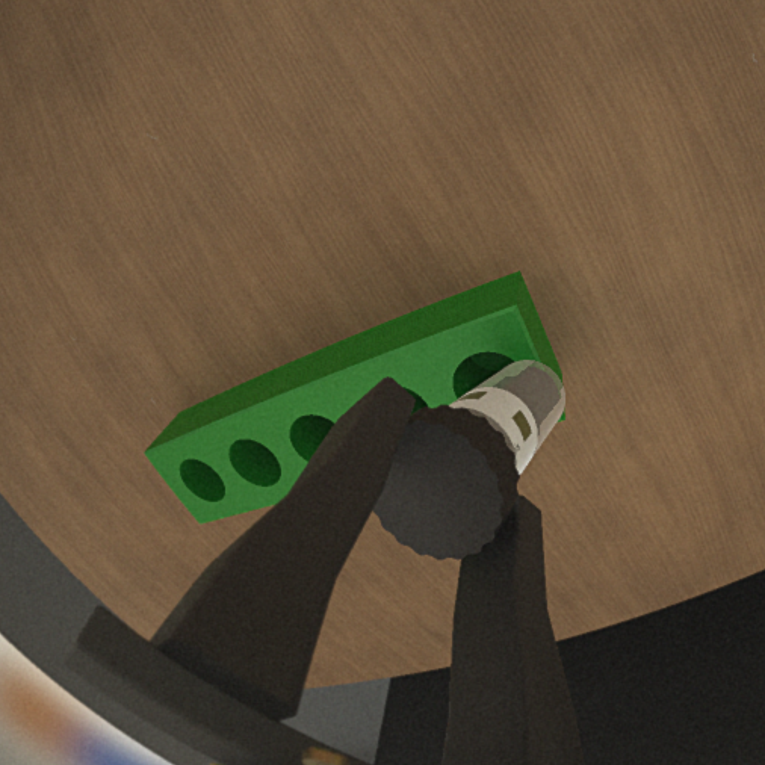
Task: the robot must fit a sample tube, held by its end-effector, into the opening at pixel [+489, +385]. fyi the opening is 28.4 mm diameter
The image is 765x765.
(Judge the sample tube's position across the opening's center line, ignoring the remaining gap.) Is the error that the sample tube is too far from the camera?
No
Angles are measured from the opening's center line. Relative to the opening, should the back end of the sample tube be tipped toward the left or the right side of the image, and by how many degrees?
Toward the right side, 15.5 degrees
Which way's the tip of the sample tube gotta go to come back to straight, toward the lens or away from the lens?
Toward
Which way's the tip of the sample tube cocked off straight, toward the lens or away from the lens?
Away
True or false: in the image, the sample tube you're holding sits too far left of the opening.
False
